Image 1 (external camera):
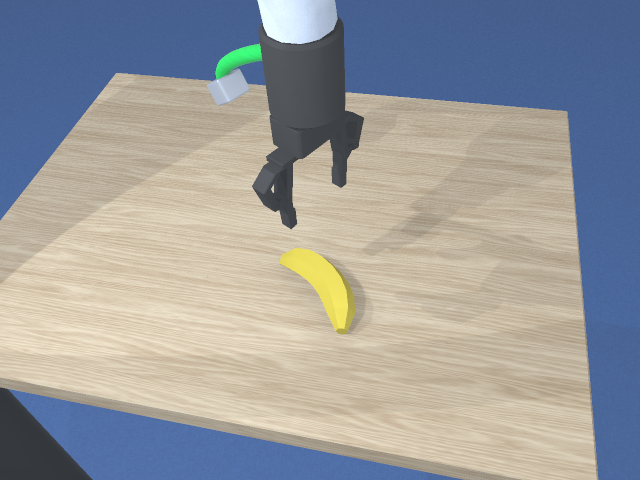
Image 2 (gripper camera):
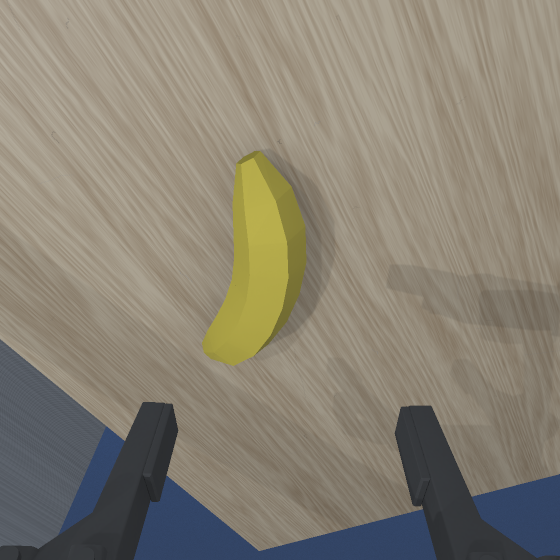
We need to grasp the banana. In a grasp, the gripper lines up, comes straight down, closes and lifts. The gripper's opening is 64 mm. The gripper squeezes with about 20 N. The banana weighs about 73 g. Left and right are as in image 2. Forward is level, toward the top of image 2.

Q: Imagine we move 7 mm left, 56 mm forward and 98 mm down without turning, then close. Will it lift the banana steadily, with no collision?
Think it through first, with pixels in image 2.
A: Open fingertips: (193, 135) and (348, 135)
Their height above the table: 13 mm
Way in: clear.
Between the pads: nothing. They close 6 mm to the side of it.
Answer: No.

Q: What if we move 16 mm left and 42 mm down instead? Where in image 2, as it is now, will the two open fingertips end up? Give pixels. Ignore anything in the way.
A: (160, 323) and (329, 325)

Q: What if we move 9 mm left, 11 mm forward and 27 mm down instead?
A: (163, 328) and (356, 330)

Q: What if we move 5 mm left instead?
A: (157, 416) and (378, 419)

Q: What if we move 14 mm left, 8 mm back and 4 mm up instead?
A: (130, 446) and (348, 449)

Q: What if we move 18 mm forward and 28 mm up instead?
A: (132, 472) and (441, 477)

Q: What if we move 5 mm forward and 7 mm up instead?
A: (168, 426) and (407, 429)

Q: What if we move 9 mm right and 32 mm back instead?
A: (216, 480) and (409, 483)

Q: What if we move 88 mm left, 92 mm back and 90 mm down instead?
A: (84, 391) and (191, 392)
